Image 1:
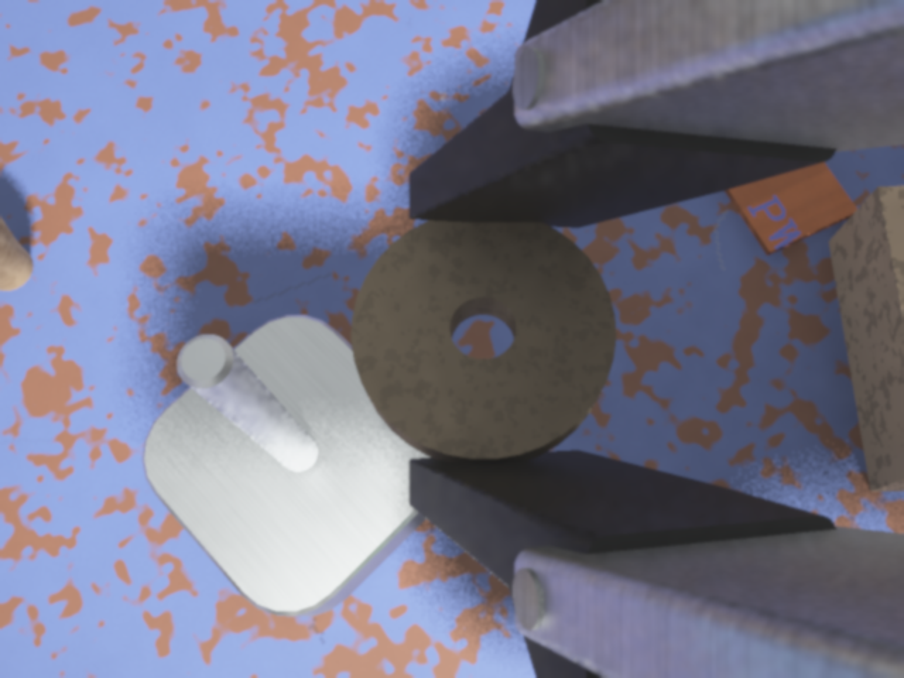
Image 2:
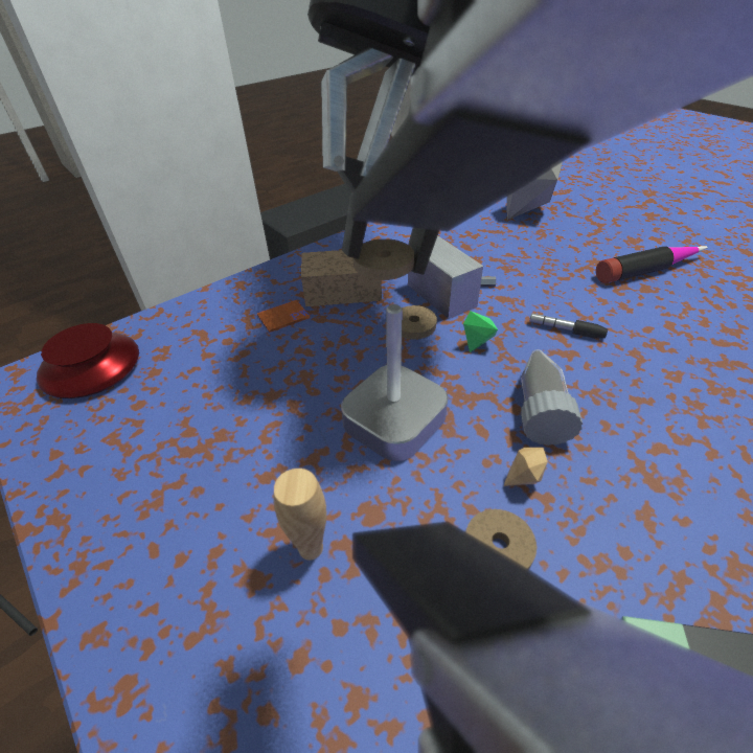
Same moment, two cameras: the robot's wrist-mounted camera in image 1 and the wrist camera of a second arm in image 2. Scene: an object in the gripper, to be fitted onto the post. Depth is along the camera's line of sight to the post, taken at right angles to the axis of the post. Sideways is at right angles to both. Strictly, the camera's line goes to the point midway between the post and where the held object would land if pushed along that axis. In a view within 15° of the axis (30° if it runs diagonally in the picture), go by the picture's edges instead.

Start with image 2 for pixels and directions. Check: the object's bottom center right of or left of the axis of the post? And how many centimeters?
Left, 0.5 cm

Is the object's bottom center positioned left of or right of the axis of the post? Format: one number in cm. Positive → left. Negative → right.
0.5

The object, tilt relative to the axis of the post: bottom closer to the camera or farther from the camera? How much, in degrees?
0 degrees

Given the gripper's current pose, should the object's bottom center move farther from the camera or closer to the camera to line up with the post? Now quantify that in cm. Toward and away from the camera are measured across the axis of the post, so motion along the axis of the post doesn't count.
Closer, 3.6 cm

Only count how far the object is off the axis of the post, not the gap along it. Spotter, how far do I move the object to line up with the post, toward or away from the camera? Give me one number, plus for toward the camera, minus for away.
+36 mm
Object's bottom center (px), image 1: [482, 344]
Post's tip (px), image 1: [203, 359]
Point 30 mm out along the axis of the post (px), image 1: [105, 263]
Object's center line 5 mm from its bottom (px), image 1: [482, 330]
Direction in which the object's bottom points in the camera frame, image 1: [0.03, 0.33, 0.94]
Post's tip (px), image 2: [394, 307]
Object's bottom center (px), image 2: [383, 264]
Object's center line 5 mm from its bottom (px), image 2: [383, 255]
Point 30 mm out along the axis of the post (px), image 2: [394, 249]
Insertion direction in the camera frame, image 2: [0.02, 0.72, 0.69]
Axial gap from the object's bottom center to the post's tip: 0.2 cm
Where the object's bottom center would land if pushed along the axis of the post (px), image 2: [383, 267]
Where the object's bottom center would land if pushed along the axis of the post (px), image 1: [482, 349]
